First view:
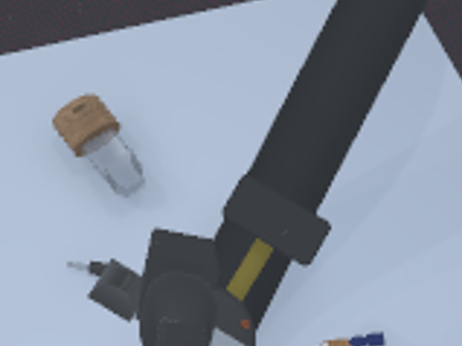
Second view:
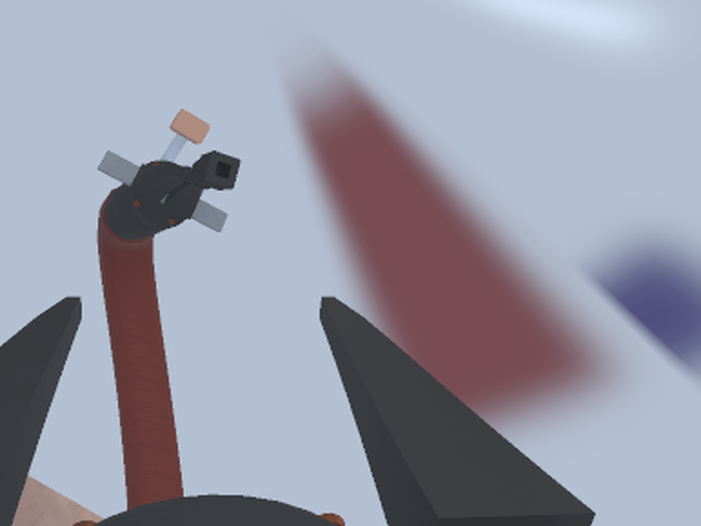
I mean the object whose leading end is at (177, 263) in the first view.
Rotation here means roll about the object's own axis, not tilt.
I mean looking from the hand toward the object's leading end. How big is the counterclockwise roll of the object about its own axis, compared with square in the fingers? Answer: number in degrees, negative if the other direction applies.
-11

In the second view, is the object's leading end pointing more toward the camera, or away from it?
toward

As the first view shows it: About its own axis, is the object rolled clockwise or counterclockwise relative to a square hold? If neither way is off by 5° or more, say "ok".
clockwise
